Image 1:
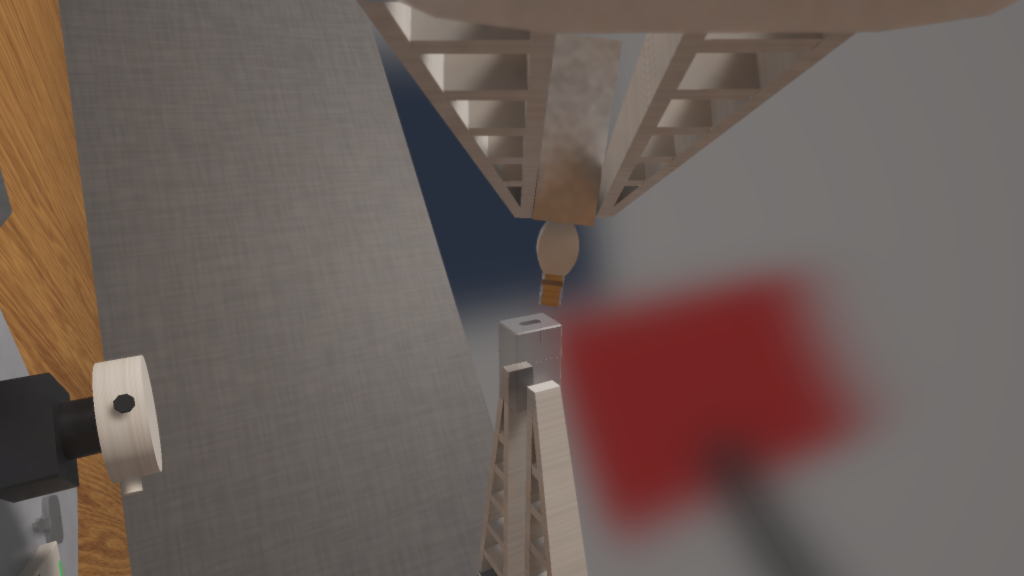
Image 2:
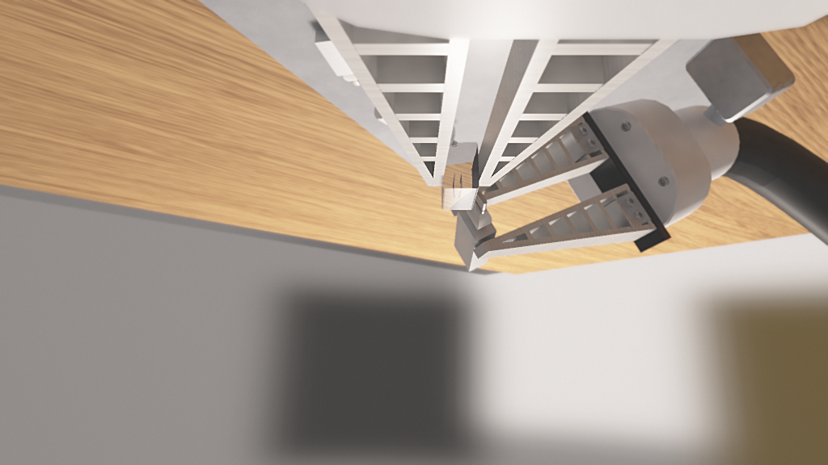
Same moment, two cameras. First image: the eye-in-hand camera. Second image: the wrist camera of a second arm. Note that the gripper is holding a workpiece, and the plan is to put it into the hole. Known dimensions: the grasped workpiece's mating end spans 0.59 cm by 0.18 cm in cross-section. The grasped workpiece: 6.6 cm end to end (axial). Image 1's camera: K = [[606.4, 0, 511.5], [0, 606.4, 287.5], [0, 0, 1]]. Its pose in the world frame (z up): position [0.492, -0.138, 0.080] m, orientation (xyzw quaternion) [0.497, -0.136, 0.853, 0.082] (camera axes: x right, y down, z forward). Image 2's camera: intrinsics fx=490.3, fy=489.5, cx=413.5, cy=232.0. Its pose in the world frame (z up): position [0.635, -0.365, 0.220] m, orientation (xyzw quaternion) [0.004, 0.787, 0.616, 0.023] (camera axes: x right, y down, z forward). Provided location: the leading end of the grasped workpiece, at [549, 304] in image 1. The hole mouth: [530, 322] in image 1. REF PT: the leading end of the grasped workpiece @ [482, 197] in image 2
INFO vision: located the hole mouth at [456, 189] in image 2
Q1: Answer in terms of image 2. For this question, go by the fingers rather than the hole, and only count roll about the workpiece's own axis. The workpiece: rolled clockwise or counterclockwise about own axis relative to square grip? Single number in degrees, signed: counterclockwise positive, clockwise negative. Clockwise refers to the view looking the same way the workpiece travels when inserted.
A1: 0.2
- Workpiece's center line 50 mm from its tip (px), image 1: [576, 108]
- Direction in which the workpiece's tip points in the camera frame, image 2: [-0.04, -0.36, -0.93]
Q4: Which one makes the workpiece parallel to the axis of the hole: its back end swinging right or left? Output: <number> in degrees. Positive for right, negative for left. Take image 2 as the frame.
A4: -2.2
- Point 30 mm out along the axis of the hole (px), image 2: [453, 212]
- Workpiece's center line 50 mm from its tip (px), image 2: [472, 243]
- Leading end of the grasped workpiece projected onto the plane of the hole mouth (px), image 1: [548, 334]
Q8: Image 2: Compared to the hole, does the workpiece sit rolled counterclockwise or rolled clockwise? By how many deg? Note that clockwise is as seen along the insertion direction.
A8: Clockwise, 27.3°
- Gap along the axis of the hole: 8.4 mm
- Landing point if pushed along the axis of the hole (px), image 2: [484, 190]
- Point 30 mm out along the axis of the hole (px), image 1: [530, 217]
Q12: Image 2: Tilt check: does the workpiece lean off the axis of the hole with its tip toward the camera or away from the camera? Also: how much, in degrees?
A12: Away, 7.5°
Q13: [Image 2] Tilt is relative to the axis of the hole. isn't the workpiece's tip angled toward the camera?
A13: no
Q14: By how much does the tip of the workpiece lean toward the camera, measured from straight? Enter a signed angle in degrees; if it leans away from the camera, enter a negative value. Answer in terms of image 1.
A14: 3.8°
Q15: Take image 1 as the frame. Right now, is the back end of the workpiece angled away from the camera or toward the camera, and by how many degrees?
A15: Away from the camera, 3.8 degrees
